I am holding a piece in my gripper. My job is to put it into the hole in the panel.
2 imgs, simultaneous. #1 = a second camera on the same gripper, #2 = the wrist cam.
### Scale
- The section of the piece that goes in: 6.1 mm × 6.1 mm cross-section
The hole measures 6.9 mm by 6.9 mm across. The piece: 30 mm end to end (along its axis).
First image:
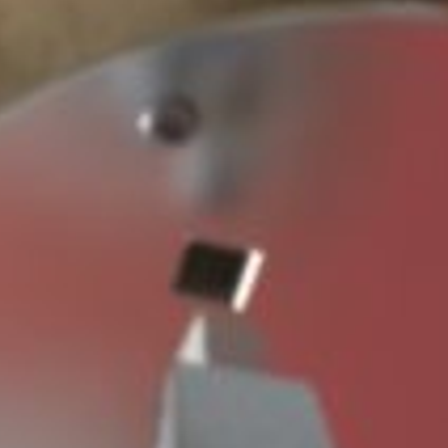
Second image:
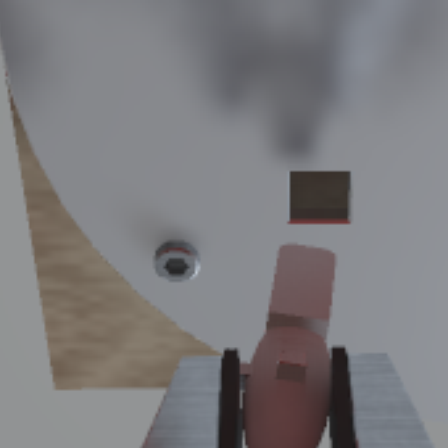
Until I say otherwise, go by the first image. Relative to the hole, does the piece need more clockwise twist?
No.
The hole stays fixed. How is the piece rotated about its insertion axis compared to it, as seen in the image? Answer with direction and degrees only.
clockwise 6 degrees
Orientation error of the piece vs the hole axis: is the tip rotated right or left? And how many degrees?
Left, 2 deg
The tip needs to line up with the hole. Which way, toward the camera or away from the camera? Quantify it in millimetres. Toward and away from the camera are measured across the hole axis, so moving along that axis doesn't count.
Away, 1.9 mm
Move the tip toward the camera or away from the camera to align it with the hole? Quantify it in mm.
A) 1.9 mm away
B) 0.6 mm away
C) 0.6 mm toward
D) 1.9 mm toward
A
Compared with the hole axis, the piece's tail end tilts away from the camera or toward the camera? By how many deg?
Toward, 6 deg
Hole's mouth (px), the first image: (213, 274)
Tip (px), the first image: (218, 331)
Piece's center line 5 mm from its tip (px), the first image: (220, 361)
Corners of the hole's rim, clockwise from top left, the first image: (189, 241), (255, 255), (236, 306), (172, 293)
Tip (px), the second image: (306, 260)
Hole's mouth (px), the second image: (319, 198)
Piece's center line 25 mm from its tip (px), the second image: (282, 433)
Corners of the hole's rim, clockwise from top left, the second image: (290, 173), (351, 173), (348, 221), (289, 221)
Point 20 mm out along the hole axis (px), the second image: (327, 313)
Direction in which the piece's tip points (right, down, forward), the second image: [0.10, -0.59, 0.80]
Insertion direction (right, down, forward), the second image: [-0.02, -0.59, 0.81]
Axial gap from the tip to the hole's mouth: 11.2 mm
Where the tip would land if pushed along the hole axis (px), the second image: (303, 199)
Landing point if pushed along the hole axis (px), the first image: (216, 259)
